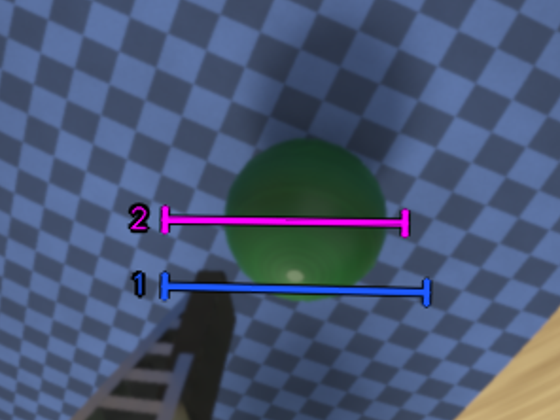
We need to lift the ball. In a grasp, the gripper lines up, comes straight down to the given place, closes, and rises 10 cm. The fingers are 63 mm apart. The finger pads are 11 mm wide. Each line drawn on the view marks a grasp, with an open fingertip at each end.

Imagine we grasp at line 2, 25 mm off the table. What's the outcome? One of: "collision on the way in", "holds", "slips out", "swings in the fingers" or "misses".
holds
